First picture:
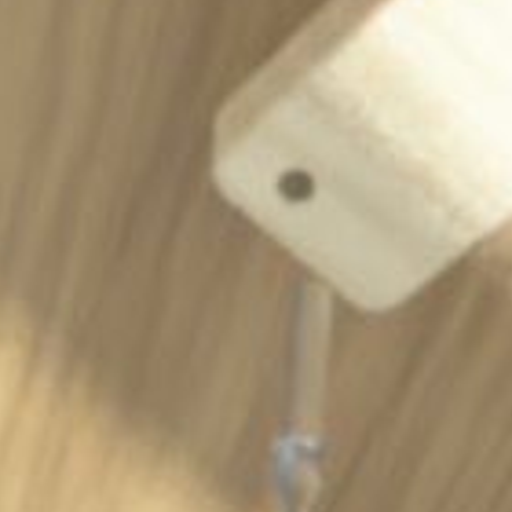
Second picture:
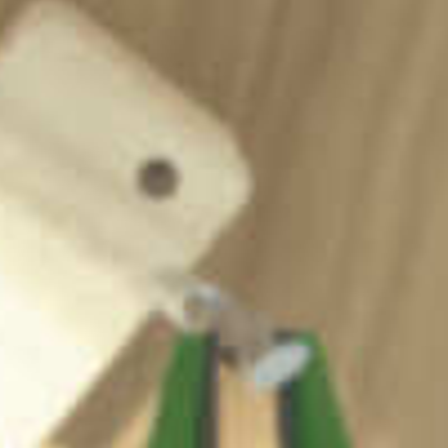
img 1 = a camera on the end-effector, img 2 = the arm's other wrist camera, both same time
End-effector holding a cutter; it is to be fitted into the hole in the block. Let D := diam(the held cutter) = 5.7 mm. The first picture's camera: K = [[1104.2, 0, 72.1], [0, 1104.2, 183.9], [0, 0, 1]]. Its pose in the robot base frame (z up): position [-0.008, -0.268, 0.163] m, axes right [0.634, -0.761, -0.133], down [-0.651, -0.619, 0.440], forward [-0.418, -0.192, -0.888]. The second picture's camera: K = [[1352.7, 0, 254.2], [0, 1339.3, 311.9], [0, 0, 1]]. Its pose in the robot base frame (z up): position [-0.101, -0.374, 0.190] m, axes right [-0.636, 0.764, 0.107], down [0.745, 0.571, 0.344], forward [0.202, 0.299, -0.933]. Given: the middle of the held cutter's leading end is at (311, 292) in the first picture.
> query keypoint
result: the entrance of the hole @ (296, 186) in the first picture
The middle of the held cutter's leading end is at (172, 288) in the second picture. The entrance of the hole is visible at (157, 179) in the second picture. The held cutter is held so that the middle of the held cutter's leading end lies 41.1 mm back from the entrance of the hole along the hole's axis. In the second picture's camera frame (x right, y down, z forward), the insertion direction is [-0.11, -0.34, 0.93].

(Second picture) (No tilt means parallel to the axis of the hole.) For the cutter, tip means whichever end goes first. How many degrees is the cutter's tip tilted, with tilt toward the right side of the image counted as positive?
-6.9°

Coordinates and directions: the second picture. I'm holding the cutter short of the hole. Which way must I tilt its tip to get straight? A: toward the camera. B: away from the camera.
A

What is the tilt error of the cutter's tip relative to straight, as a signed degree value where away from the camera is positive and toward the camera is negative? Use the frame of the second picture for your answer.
+12.3°

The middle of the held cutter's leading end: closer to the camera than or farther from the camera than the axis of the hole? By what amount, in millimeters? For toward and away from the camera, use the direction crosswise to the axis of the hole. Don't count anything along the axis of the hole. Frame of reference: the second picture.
3.7 mm farther

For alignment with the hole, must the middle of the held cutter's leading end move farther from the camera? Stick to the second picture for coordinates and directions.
No
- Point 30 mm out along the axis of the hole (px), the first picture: (305, 274)
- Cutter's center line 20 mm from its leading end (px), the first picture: (301, 401)
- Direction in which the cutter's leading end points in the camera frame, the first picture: [0.22, -0.62, 0.75]
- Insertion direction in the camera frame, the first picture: [0.13, -0.44, 0.89]
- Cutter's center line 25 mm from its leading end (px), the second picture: (204, 311)
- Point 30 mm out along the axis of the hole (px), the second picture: (166, 235)
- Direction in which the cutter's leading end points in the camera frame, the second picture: [-0.20, -0.12, 0.97]
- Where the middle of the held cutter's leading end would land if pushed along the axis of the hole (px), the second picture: (159, 203)
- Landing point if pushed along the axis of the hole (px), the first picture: (297, 167)
